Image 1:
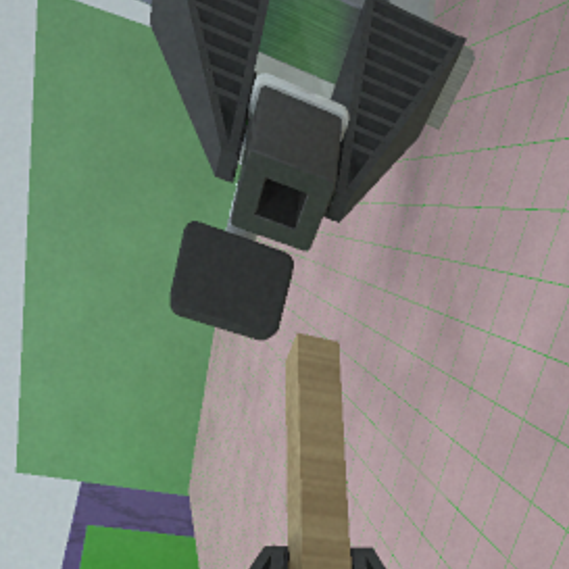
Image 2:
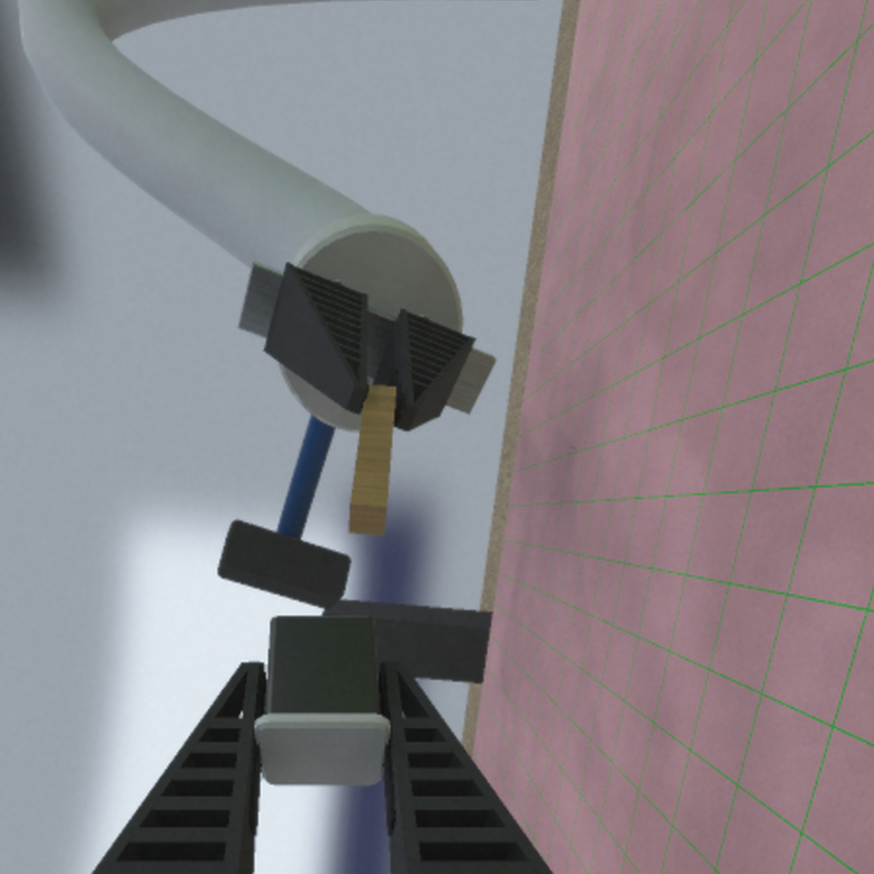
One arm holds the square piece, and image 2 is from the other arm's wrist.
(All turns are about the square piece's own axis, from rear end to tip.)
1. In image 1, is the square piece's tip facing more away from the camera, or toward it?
Away
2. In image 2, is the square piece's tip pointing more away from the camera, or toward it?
Toward
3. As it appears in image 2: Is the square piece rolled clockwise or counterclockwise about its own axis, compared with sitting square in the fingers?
Counterclockwise
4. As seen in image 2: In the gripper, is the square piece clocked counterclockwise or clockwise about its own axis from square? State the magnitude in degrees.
Counterclockwise, 18 degrees
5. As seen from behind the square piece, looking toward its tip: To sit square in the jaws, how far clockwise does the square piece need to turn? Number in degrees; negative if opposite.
-18
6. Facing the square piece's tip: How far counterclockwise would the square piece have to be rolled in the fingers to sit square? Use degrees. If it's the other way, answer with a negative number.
-18
